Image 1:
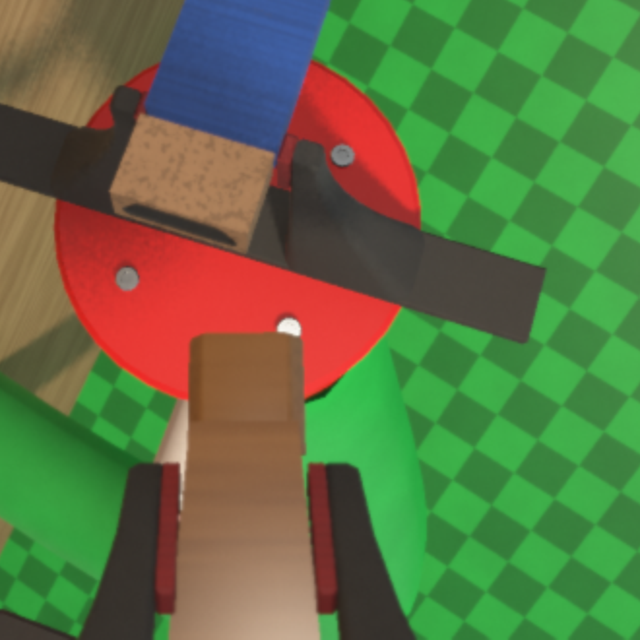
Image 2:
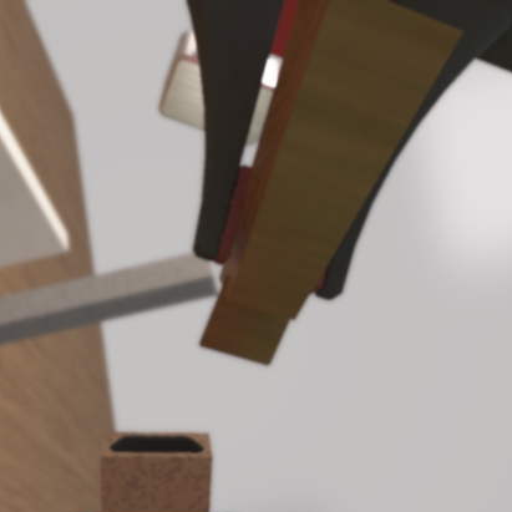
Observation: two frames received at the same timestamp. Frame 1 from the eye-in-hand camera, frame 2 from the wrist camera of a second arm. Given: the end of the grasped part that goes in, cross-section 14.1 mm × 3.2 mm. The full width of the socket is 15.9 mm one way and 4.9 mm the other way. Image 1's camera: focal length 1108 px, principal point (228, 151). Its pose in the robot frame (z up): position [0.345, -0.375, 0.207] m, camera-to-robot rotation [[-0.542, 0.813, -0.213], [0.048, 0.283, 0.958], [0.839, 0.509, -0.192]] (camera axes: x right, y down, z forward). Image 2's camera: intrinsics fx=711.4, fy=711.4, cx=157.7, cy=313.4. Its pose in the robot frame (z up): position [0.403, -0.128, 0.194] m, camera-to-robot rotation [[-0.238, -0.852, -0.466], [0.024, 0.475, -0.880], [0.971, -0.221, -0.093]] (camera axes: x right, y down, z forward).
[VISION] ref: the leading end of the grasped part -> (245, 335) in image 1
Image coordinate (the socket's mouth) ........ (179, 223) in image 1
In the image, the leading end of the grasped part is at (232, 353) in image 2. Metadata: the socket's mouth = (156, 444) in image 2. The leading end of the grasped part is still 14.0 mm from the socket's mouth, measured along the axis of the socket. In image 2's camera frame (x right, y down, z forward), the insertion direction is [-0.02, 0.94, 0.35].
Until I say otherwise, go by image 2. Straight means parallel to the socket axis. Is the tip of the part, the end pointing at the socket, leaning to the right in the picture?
No
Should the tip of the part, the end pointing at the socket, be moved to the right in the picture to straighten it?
Yes
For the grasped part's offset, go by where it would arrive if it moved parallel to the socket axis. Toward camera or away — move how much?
9.6 mm toward the camera.
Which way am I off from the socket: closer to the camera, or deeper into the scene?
Deeper into the scene.
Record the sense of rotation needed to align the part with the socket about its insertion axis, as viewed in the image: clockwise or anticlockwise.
clockwise
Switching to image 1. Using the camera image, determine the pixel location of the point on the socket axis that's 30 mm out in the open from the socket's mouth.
(101, 438)
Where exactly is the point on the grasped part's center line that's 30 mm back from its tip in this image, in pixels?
(246, 600)
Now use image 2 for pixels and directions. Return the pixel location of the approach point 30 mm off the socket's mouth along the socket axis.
(159, 283)
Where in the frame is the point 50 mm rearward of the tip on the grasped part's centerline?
(348, 79)
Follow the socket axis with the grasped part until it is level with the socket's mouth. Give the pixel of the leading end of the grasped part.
(228, 420)
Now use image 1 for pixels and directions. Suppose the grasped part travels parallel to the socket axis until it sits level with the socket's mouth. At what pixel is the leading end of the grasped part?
(278, 232)
